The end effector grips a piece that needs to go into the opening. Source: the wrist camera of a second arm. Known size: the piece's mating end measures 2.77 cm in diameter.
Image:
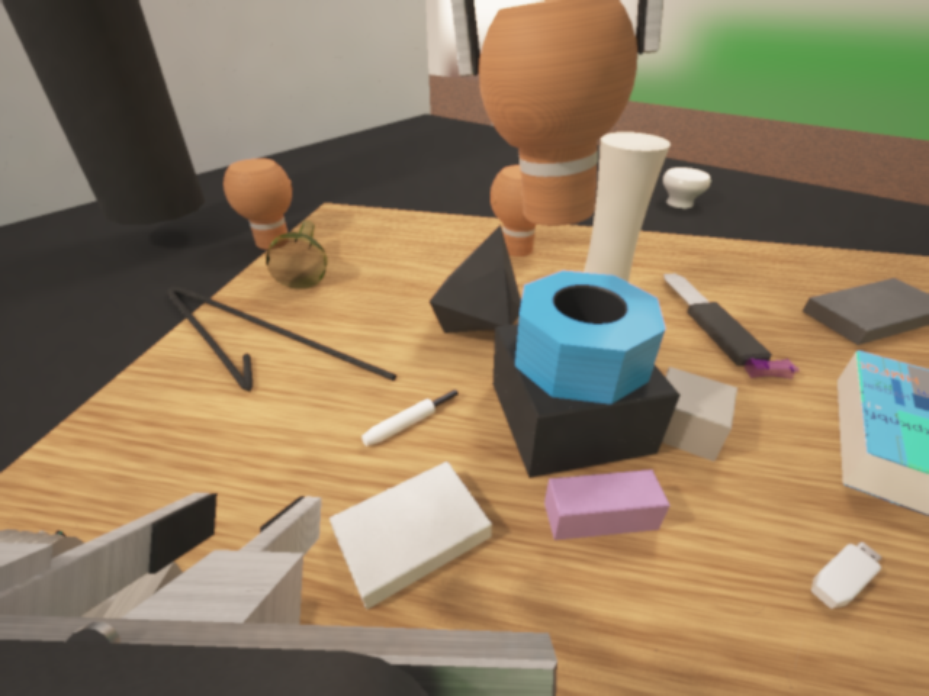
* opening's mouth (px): (589, 303)
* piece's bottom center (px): (559, 212)
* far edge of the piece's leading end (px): (562, 200)
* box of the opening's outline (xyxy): [554, 285, 625, 323]
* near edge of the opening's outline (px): (587, 322)
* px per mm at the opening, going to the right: 2.3
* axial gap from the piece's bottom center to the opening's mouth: 43.0 mm
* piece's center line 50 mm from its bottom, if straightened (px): (578, 63)
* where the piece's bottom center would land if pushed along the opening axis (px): (547, 305)

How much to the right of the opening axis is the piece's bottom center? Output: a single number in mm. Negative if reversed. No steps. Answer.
-18.5

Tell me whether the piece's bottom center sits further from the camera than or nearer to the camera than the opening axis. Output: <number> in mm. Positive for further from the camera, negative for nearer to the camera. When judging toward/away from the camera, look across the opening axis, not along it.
-6.7

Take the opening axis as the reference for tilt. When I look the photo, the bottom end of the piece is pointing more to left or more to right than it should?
right

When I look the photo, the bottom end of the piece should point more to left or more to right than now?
left
